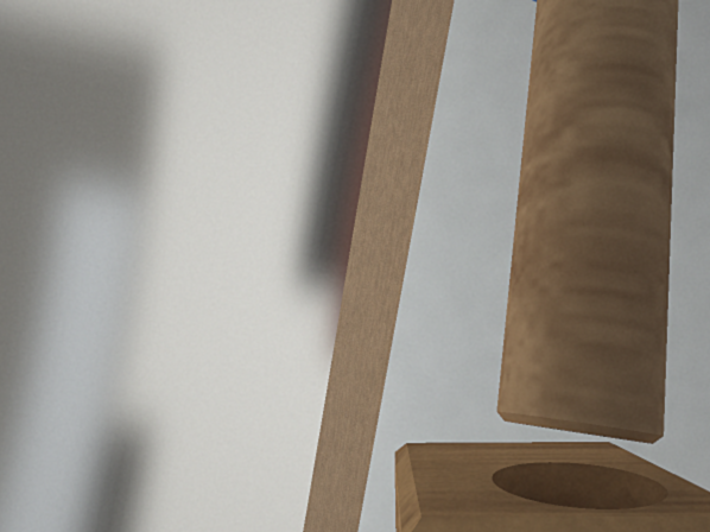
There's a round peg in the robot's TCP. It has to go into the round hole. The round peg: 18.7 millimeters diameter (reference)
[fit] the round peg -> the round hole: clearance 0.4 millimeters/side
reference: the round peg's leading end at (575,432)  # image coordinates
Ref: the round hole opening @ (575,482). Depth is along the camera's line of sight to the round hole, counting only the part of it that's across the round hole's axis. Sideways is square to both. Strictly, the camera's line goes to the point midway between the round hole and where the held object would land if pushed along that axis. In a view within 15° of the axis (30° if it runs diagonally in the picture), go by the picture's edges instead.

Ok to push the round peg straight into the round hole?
No. Tilt the round peg's rear end 6 deg left and 10 deg to the near side, pivoting on its tip. Then push it straight in.
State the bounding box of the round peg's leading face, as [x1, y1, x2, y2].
[504, 421, 652, 444]
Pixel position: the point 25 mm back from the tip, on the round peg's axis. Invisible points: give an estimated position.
(588,235)
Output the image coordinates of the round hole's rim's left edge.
(492,475)
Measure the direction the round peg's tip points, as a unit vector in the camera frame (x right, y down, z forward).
[-0.15, 0.97, -0.21]
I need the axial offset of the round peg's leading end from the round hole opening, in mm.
6.0
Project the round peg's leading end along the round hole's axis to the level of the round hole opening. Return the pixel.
(577,482)
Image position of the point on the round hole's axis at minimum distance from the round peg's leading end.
(572,431)
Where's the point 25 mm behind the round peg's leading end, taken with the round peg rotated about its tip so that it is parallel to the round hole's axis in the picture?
(566,227)
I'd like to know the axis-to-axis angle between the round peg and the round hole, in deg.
12
